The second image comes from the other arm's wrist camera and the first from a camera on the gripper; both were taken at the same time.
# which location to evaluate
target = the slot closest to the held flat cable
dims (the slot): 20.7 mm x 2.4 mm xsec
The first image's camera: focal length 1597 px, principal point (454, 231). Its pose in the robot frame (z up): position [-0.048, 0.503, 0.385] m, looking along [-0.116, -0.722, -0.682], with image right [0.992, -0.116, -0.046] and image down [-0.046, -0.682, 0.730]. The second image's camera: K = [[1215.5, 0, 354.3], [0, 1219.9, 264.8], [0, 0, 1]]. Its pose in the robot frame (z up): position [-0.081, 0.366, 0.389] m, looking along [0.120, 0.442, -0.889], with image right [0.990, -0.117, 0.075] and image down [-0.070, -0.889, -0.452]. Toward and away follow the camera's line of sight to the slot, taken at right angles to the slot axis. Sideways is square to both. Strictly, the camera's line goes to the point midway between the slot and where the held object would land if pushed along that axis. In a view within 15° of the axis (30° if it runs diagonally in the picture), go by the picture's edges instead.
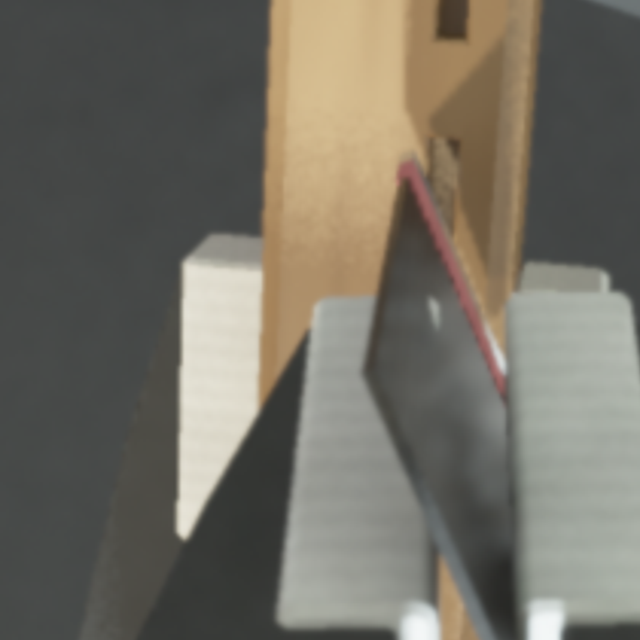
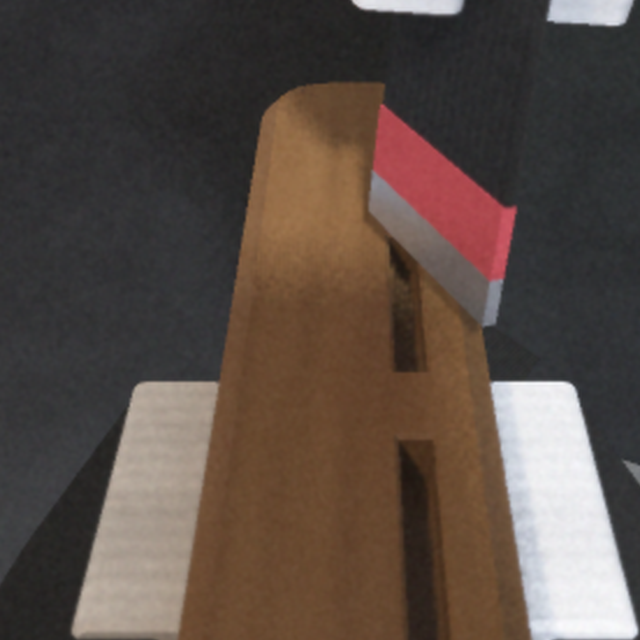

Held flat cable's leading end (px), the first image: (454, 263)
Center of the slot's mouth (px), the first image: (436, 265)
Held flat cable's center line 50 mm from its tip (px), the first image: (448, 529)
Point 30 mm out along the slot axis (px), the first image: (382, 391)
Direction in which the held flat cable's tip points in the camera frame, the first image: [0.01, -0.24, 0.97]
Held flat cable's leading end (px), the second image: (427, 263)
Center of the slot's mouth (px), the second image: (406, 296)
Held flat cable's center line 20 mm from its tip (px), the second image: (461, 28)
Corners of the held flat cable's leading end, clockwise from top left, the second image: (368, 211), (379, 209), (495, 324), (482, 326)
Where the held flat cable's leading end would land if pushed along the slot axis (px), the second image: (426, 289)
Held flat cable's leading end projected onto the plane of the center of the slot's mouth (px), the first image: (457, 255)
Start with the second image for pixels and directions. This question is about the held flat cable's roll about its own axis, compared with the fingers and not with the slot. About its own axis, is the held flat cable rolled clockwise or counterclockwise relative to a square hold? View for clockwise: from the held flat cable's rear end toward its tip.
Counterclockwise
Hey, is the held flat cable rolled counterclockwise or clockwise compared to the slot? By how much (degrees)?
Counterclockwise, 26 degrees
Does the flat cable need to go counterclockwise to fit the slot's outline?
No
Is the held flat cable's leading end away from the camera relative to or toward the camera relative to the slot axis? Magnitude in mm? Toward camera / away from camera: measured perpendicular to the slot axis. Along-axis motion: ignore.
Away, 1 mm
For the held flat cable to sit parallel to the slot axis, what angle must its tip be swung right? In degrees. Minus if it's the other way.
5
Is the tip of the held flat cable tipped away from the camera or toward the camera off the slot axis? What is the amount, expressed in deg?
Toward, 1 degree
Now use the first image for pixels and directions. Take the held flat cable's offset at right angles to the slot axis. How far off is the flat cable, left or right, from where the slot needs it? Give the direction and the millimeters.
1 mm right
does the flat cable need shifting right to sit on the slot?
no
